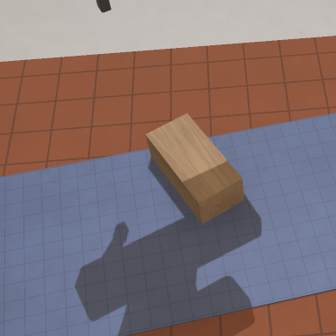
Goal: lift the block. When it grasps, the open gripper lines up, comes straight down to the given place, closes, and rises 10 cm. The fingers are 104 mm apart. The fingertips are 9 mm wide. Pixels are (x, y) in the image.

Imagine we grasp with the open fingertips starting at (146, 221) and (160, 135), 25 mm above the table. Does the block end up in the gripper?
No.
